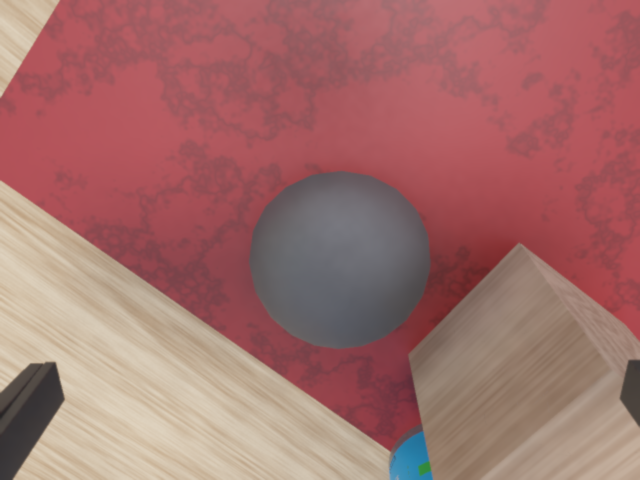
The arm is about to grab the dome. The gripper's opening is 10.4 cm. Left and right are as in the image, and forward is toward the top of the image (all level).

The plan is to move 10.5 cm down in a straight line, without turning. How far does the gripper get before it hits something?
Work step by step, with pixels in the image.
Path of the gripper's tip: (338, 379) to (336, 193)
Height above the table: 12.0 cm to 1.4 cm
Nothing is in the way.
Answer: All the way
